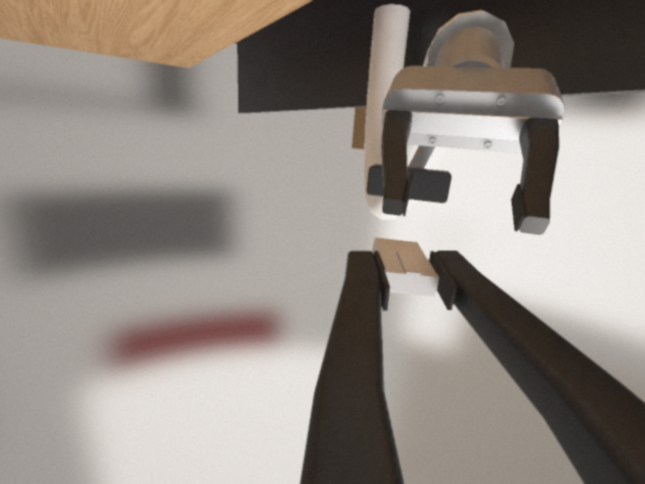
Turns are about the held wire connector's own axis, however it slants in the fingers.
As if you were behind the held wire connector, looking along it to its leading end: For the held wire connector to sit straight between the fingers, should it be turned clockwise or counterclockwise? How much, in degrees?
6.9 degrees counterclockwise
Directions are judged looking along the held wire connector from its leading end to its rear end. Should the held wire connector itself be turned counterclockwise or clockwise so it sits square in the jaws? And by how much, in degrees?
6.9 degrees clockwise
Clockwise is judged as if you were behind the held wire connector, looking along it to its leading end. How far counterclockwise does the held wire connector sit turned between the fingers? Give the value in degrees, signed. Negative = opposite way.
-6.9
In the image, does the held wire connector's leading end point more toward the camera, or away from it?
Away
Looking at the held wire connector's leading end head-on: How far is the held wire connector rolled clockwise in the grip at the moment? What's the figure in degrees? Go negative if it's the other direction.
-6.9
